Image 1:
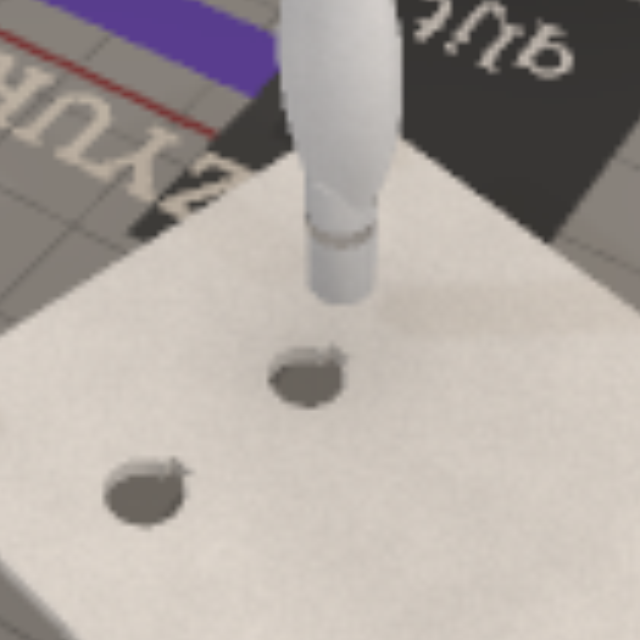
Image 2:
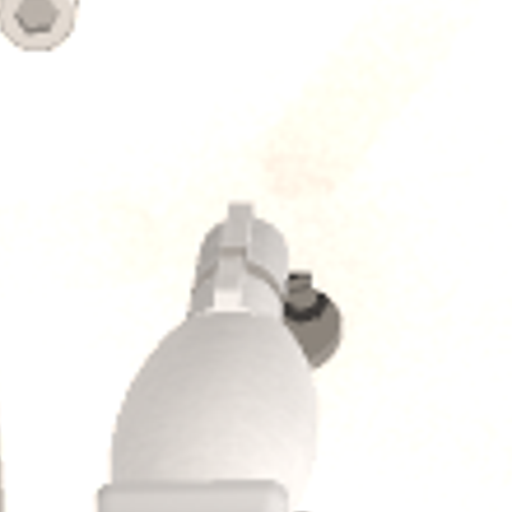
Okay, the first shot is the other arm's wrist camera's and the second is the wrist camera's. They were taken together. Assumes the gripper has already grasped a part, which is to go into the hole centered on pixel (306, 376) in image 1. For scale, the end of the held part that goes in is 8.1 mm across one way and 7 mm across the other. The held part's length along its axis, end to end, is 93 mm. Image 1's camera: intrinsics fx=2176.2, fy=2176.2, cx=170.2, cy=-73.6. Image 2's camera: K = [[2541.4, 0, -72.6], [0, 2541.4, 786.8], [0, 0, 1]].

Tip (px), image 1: (341, 282)
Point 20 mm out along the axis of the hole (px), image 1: (319, 239)
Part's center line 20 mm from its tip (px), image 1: (340, 135)
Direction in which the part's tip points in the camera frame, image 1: [0.05, 0.81, 0.58]
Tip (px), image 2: (244, 256)
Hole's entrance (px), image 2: (293, 330)
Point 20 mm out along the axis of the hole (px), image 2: (303, 447)
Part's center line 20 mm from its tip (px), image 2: (224, 378)
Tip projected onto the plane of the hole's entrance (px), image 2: (243, 233)
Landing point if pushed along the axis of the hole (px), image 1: (338, 312)
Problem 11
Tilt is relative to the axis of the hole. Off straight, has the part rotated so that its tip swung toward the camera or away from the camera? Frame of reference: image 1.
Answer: Toward the camera
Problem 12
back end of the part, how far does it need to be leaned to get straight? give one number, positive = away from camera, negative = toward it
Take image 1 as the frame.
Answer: -2°
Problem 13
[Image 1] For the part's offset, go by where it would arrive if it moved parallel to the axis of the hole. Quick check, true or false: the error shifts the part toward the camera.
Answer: False
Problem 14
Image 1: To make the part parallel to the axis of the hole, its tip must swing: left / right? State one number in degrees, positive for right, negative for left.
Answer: -5
